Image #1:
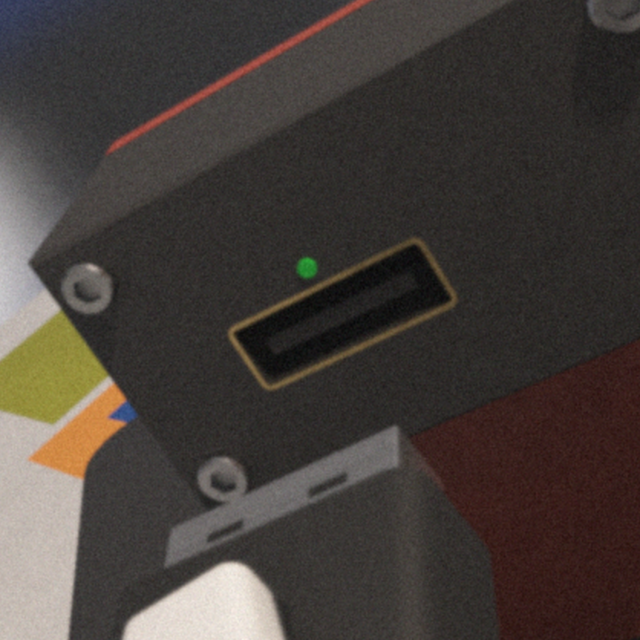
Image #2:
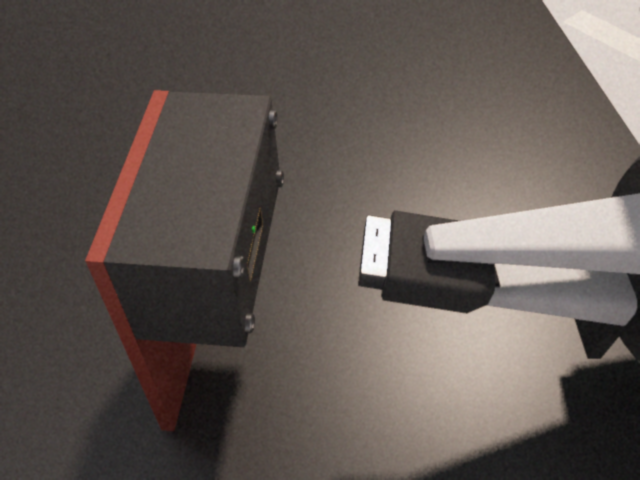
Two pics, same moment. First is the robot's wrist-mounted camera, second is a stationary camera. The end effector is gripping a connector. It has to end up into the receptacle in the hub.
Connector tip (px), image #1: x=303, y=505
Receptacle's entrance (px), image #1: x=339, y=317
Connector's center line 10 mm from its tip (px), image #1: x=297, y=598
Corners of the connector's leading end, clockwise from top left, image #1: x=169, y=527, x=396, y=422, x=444, y=482, x=218, y=580
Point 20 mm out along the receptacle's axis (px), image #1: x=320, y=417
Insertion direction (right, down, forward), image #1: [0.20, -0.40, 0.90]
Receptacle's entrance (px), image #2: x=255, y=243
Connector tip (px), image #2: x=362, y=250
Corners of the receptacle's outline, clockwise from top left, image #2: x=260, y=208, x=262, y=224, x=250, y=280, x=247, y=264
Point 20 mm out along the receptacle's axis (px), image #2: x=318, y=247
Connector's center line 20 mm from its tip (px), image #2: x=426, y=260
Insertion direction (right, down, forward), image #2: [-0.99, -0.06, 0.10]
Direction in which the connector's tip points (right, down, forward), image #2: [-0.99, -0.16, 0.00]
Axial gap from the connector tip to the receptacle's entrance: 33.7 mm
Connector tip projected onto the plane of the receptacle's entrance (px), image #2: x=255, y=243
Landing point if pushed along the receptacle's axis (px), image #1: x=339, y=317
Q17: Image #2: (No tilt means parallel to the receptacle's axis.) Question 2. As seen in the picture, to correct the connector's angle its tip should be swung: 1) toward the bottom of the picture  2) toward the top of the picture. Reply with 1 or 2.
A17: 1
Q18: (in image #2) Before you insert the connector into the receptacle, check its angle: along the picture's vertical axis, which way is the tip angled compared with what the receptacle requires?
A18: Up
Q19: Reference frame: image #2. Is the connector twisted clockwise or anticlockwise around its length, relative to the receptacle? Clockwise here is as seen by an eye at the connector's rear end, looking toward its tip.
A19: Anticlockwise
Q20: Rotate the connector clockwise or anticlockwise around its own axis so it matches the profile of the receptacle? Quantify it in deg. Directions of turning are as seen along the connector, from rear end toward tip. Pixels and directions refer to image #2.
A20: 2° clockwise
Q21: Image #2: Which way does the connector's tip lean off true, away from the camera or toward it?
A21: Toward
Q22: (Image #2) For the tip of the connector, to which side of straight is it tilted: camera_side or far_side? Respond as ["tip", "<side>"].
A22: ["tip", "camera_side"]
